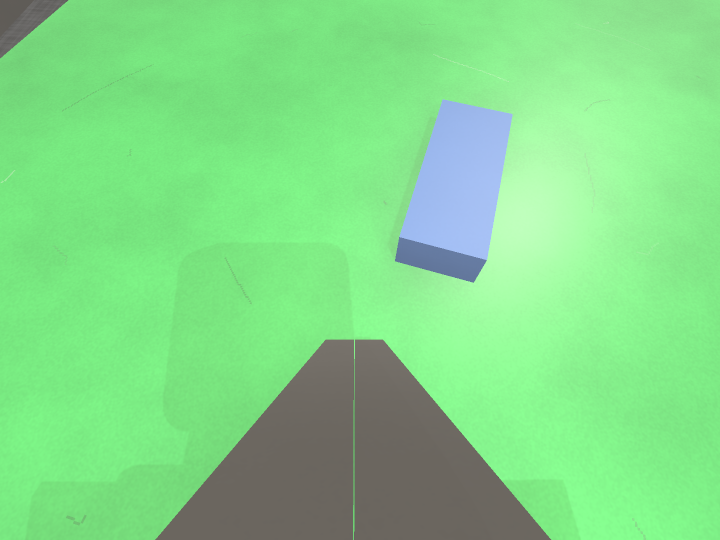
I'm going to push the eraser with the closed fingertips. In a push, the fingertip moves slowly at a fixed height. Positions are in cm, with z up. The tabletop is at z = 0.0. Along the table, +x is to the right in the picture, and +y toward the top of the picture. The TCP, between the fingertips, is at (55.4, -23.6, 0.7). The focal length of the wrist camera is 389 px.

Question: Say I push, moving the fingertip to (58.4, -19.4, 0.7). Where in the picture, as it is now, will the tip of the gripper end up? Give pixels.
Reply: (460, 222)

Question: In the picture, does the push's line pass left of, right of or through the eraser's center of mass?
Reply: Right of it

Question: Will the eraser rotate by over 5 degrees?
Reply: Yes
